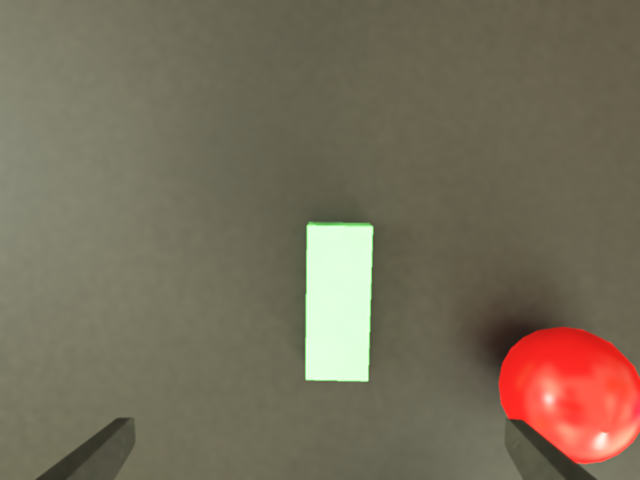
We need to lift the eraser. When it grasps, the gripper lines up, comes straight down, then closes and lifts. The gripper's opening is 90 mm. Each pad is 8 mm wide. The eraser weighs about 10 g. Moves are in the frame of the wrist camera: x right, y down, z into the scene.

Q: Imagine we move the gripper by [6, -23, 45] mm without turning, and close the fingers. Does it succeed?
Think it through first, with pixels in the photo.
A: Open fingertips: [206, 307] and [470, 307]
Their height above the table: 7 mm
Way in: clear.
The fingers overlap it by 4 mm from their tips.
Width at the pads: 20 mm
Once gripped, the pads press on it head-on.
Weight: about 10 g
Center of mass: [337, 300], 2 mm horizontally from the middle of where it's gripped
The pads can hold that.
Answer: Yes

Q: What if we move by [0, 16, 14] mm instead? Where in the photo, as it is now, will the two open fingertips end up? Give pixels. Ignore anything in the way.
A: [155, 466] and [484, 468]

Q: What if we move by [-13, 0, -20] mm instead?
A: [27, 471] and [480, 474]
